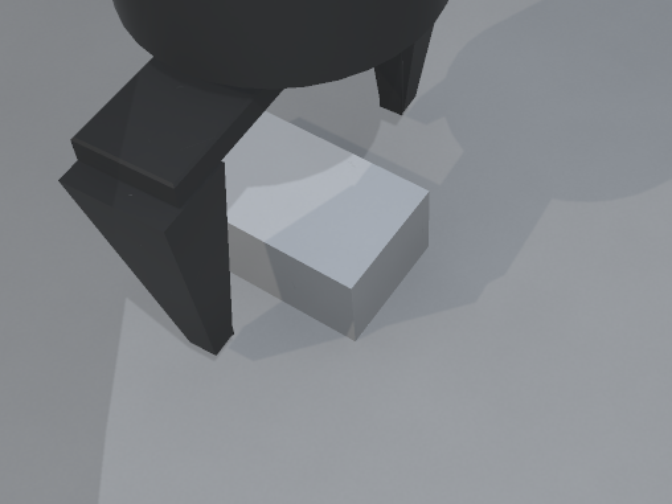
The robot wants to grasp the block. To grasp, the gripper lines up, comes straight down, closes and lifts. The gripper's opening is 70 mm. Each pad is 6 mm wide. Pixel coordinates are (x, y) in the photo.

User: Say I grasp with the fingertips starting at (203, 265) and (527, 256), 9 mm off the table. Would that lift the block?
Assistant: No.
